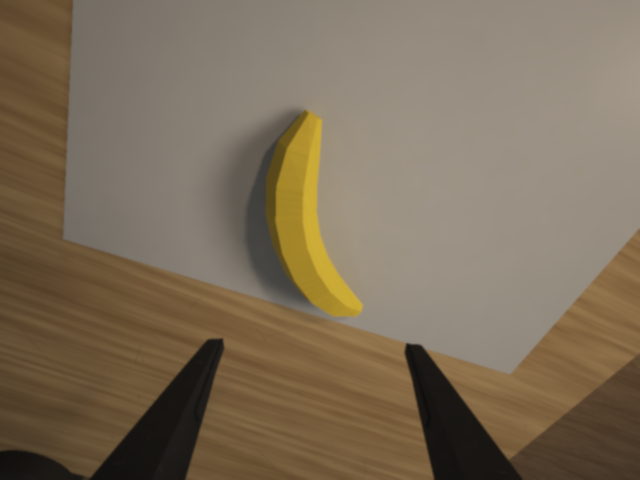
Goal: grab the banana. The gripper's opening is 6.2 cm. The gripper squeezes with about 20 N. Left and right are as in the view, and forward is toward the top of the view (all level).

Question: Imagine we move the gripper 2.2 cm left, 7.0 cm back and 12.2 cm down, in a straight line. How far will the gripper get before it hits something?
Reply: About 10.2 cm
